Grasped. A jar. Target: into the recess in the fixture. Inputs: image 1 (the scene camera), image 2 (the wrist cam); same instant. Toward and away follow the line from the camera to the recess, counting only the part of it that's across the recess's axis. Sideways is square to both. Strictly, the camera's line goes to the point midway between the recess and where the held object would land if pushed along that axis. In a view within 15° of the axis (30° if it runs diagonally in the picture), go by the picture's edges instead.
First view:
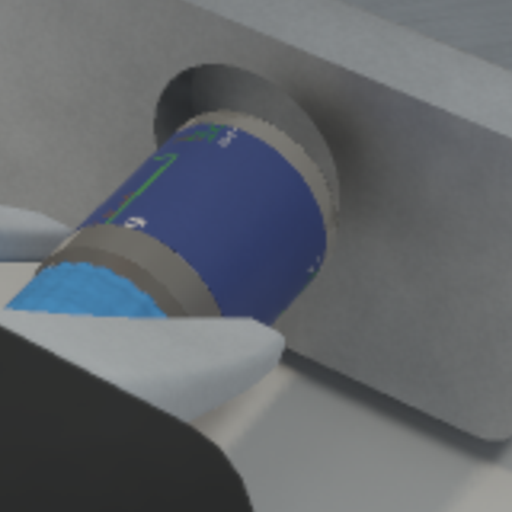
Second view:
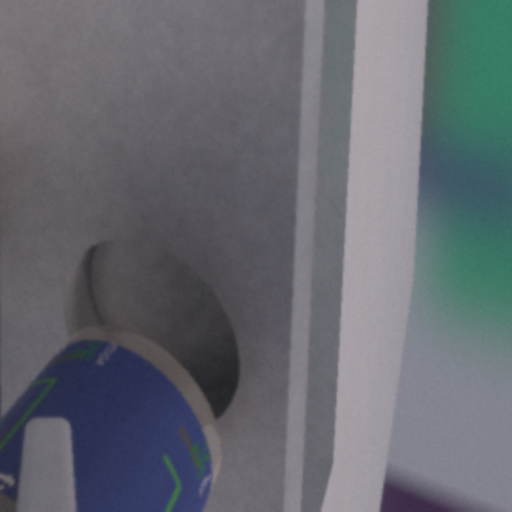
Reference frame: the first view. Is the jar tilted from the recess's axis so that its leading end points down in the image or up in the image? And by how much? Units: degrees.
2.0° up
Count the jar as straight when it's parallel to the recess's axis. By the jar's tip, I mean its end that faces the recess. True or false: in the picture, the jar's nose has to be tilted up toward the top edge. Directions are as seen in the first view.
False
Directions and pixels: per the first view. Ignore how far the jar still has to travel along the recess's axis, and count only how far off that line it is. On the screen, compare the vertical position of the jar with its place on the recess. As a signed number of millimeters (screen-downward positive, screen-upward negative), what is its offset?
+3.4 mm
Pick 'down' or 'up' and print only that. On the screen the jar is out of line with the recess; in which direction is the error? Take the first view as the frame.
down
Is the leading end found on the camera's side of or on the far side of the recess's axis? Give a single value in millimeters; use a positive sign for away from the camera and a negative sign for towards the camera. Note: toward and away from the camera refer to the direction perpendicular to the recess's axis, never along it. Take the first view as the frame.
-4.4
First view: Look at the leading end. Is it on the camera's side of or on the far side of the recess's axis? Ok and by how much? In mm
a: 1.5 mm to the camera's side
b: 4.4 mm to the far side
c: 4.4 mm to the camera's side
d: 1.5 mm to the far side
c
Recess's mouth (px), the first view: (245, 161)
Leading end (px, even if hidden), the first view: (260, 188)
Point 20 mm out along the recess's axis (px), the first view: (149, 250)
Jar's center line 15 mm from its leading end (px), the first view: (192, 258)
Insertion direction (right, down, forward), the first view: [0.54, -0.39, 0.74]
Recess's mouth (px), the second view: (145, 334)
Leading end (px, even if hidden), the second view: (139, 402)
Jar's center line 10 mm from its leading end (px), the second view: (100, 465)
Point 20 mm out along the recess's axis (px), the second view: (64, 442)
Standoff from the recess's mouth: 5.2 mm
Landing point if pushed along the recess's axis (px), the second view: (157, 376)
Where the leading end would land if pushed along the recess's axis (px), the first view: (284, 165)
